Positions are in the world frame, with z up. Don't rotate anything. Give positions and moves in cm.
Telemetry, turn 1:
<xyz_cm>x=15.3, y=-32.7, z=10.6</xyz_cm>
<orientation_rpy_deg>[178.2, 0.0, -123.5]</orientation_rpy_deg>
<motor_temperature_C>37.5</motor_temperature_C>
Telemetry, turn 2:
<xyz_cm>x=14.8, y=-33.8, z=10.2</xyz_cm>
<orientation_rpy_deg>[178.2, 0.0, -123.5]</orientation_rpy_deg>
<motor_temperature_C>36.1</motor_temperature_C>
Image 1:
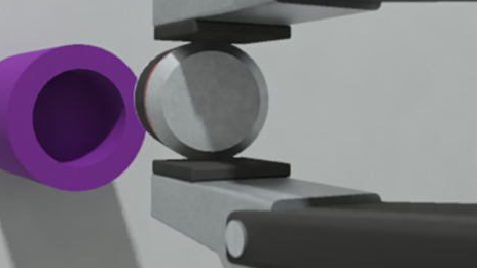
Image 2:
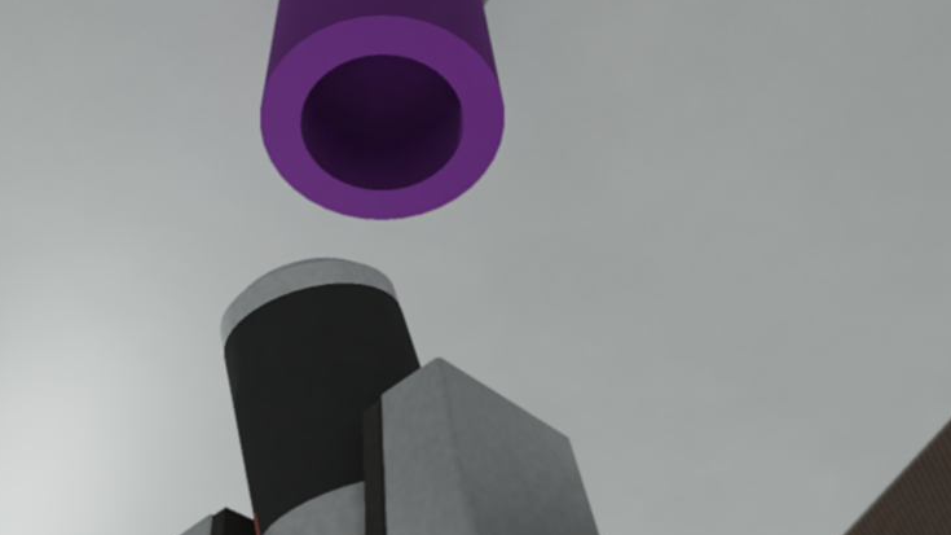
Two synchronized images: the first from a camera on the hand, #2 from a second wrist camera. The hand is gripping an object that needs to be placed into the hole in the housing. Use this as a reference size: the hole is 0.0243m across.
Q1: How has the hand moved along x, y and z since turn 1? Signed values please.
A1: x=-0.5, y=-1.1, z=-0.4
